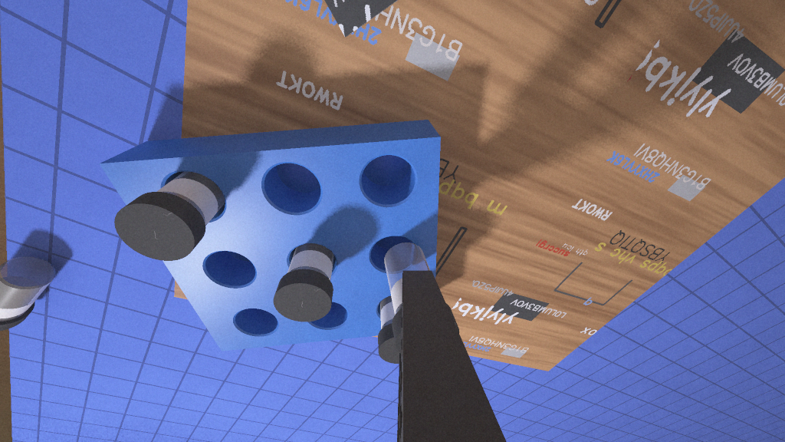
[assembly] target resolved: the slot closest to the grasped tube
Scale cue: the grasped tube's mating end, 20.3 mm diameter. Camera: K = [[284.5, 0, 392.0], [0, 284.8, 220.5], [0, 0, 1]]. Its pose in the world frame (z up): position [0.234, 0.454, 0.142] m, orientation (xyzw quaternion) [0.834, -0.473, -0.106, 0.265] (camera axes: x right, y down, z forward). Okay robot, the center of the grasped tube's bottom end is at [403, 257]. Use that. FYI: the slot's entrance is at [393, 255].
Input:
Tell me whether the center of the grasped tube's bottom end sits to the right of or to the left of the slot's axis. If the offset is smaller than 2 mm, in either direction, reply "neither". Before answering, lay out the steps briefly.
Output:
Tip at [403, 257], slot at [393, 255]
Gap along the axis ≈ 2.1 mm
Pushed straight in, it lands at [403, 254]
Its miss has a component of 9.6 px to the right
Scale that way ≈ 1.94 px/mm
Offset = 9.6 / 1.94 = 4.9 mm
Answer: Right
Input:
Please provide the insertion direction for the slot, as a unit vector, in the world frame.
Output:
[0.00, 0.00, -1.00]
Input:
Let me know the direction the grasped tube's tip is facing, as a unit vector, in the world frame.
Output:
[-0.04, 0.07, -1.00]
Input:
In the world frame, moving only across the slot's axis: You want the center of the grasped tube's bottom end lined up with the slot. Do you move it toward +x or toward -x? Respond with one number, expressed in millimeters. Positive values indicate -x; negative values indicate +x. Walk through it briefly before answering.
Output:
Move to the right ≈ -4.9 mm, along [0.63, -0.78, 0.00]
Move away from the viewer ≈ -0.3 mm, along [-0.78, -0.63, 0.00]
x: -4.9 × 0.63 + -0.3 × -0.78 = -2.9 mm
Answer: 2.9
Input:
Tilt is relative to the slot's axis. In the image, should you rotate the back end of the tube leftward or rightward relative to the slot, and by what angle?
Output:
Leftward, 5°
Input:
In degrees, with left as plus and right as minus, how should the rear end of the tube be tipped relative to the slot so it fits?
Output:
+5°
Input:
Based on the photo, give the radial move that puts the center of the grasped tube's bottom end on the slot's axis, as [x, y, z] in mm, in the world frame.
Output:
[-2.9, 4.0, 0.0]
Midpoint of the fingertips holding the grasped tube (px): [414, 304]
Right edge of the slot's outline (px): [416, 252]
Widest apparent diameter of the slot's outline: 46 px
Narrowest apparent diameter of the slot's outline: 35 px
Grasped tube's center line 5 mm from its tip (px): [405, 263]
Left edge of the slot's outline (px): [371, 258]
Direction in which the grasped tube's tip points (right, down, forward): [-0.16, -0.54, 0.83]
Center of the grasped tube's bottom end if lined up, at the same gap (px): [394, 258]
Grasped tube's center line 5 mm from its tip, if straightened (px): [404, 263]
